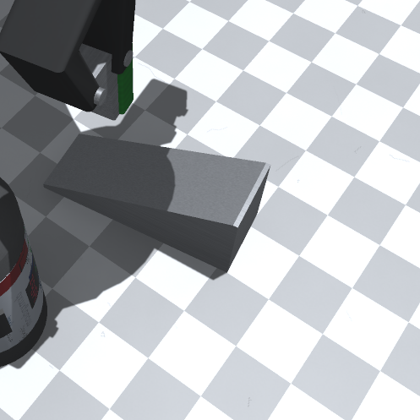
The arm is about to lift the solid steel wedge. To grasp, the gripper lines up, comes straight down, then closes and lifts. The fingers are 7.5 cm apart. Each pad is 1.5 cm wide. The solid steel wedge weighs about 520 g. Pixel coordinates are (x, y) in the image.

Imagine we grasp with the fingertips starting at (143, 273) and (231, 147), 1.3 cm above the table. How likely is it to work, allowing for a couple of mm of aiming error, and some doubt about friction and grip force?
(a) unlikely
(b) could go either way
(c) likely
c
